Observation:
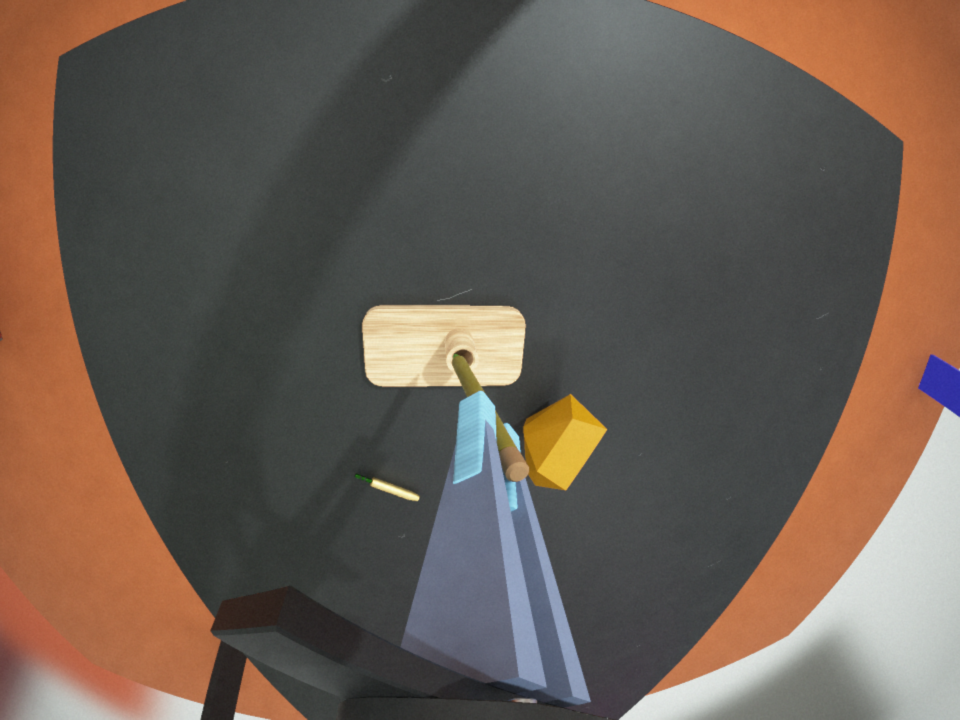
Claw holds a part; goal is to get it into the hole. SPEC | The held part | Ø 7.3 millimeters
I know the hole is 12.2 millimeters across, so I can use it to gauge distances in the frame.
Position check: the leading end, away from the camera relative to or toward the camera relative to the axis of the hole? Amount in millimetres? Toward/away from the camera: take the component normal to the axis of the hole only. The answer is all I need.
toward, 9.5 mm
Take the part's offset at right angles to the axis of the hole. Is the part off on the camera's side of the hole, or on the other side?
the camera's side
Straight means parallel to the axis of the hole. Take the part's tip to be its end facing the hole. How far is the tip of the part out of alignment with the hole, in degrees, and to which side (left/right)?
7 degrees, left
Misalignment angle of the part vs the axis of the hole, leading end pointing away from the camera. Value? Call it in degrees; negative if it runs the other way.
3
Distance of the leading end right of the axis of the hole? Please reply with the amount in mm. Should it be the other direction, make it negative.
-4.0
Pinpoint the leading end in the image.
(454, 353)
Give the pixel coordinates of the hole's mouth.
(462, 360)
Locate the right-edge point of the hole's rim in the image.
(473, 358)
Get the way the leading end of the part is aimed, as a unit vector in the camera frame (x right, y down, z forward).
[-0.23, -0.34, 0.91]
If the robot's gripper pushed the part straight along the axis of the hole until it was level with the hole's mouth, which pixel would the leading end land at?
(452, 345)
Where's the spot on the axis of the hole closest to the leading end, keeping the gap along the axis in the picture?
(464, 368)
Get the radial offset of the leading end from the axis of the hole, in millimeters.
10.3 mm
